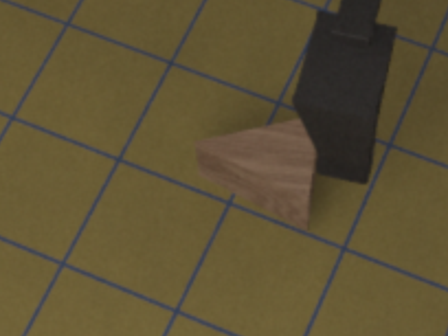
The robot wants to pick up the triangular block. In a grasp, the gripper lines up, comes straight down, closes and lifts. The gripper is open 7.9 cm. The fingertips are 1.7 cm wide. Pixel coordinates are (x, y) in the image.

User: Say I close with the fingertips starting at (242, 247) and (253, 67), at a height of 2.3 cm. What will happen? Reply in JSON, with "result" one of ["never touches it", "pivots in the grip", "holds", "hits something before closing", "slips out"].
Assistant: {"result": "holds"}
